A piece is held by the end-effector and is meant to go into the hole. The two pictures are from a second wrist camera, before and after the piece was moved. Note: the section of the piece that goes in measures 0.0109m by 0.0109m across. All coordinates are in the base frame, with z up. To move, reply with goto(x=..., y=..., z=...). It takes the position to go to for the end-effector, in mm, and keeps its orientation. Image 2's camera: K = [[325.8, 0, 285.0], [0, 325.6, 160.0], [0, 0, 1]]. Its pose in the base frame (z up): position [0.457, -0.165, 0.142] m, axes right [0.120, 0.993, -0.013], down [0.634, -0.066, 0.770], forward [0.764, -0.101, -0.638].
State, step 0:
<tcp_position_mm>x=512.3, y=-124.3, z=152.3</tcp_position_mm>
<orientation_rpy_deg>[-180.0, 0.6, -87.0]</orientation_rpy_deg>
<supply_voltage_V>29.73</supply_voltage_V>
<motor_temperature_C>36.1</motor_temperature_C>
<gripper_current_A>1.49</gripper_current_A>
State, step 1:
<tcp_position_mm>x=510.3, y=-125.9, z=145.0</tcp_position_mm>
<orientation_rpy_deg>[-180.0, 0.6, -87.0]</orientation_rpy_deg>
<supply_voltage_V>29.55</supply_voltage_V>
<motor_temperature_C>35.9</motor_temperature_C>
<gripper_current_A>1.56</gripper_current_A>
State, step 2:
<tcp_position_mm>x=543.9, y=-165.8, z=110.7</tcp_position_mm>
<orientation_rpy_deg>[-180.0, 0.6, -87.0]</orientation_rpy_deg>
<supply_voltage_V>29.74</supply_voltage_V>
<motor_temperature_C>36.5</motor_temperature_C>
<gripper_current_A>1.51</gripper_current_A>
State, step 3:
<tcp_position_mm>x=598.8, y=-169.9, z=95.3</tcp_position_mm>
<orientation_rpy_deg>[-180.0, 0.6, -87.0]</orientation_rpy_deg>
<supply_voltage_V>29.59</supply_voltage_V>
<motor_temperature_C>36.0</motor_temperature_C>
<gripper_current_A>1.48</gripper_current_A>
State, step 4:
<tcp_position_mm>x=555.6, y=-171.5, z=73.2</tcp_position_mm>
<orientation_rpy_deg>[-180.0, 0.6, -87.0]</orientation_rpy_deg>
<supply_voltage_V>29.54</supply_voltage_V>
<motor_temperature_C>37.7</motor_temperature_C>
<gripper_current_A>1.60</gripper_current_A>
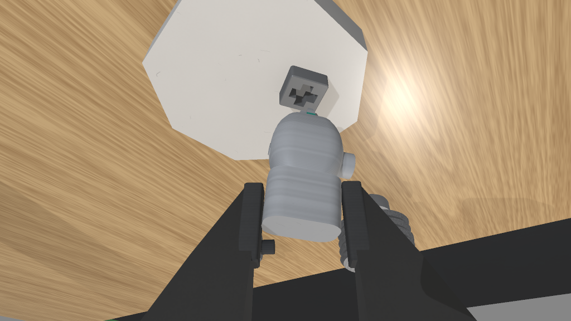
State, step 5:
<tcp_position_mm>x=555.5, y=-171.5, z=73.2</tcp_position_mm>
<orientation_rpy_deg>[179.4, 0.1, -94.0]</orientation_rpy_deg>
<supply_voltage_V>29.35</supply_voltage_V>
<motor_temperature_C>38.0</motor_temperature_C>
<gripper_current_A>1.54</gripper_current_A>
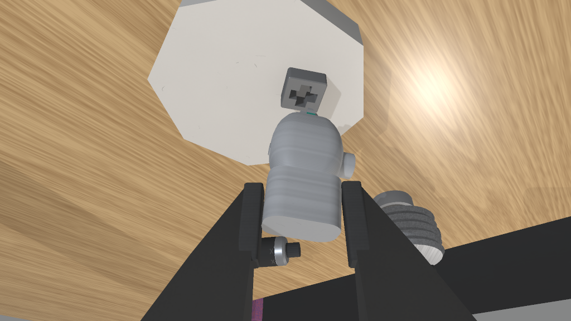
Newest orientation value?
[179.4, 0.1, -94.0]
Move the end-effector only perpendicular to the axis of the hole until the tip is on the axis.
goto(x=554.5, y=-173.4, z=73.2)
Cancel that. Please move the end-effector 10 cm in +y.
goto(x=555.5, y=-71.5, z=73.2)
